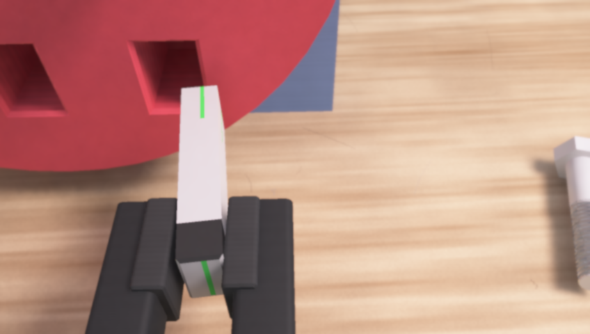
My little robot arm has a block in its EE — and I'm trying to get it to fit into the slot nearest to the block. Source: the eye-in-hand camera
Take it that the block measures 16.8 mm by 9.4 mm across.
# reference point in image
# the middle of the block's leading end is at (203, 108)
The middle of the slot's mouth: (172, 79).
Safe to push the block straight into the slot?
Not yet. Tilt the block's back end 6 degrees left, pivoting on its tip. Move the block 10 mm left. Then push it straight in.
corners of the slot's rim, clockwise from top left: (131, 44), (194, 43), (207, 110), (152, 111)
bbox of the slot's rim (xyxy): [131, 43, 207, 111]
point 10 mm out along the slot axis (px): (167, 103)
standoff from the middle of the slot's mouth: 7 mm
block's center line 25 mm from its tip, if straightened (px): (194, 176)
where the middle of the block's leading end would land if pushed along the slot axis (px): (206, 92)
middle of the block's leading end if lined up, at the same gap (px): (168, 95)
